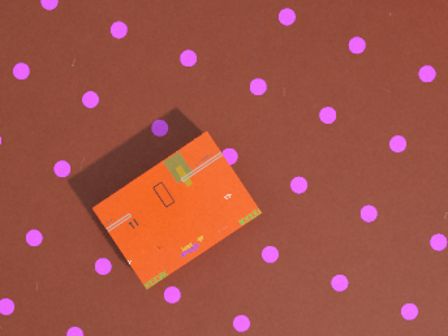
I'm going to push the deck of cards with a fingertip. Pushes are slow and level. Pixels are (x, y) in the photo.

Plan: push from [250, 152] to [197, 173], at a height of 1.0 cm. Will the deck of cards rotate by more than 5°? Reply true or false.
true

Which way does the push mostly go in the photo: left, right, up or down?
left
